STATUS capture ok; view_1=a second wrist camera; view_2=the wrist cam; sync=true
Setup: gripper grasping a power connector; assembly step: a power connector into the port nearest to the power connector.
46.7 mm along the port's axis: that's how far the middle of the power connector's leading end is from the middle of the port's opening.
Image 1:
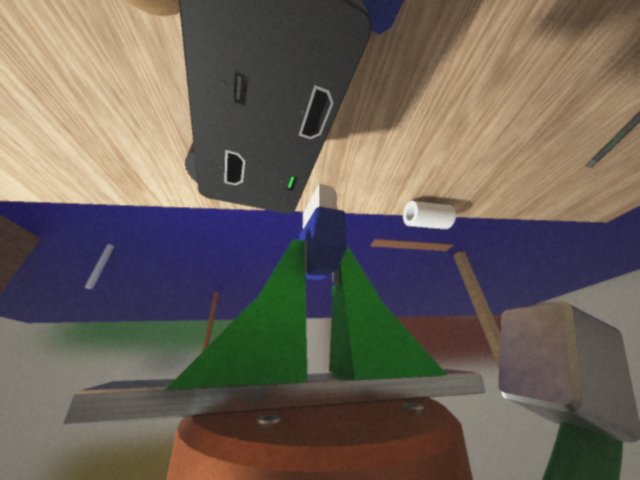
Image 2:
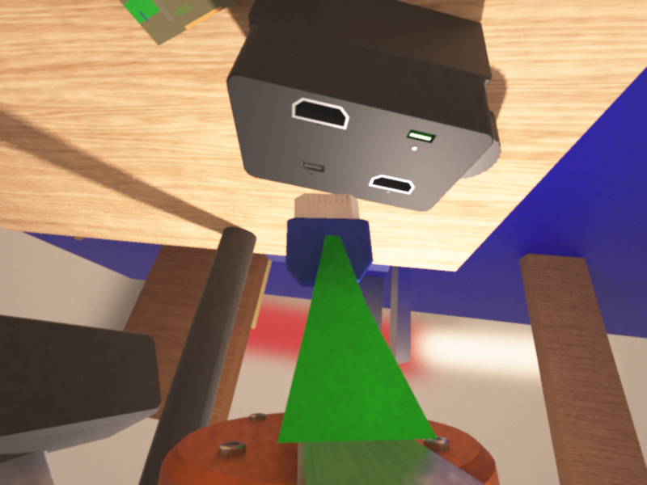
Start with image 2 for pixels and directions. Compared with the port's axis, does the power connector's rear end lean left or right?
right
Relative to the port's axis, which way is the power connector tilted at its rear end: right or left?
right
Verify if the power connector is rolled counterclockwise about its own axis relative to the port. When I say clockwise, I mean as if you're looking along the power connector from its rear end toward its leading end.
yes
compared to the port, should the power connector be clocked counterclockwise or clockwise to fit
clockwise
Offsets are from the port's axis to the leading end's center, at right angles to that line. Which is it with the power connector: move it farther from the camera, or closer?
Move it farther from the camera, 3.3 mm.
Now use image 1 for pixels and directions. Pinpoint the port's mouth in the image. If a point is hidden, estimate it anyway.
[316, 116]
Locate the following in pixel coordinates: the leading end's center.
[320, 201]
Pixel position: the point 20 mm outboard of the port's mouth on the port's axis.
[318, 141]
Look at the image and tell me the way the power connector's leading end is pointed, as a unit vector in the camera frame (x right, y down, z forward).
[0.00, -0.92, 0.38]
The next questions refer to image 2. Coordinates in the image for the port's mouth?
[320, 113]
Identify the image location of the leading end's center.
[326, 200]
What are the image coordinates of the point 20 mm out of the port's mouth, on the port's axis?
[313, 146]
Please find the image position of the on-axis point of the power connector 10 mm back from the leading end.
[327, 224]
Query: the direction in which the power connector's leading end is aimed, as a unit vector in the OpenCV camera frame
[-0.04, -0.91, 0.42]
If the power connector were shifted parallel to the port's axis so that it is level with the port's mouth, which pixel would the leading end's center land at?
[341, 111]
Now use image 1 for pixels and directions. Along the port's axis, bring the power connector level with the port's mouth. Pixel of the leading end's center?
[316, 134]
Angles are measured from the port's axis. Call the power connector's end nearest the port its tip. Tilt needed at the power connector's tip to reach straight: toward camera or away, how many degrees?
Away, 9.7°
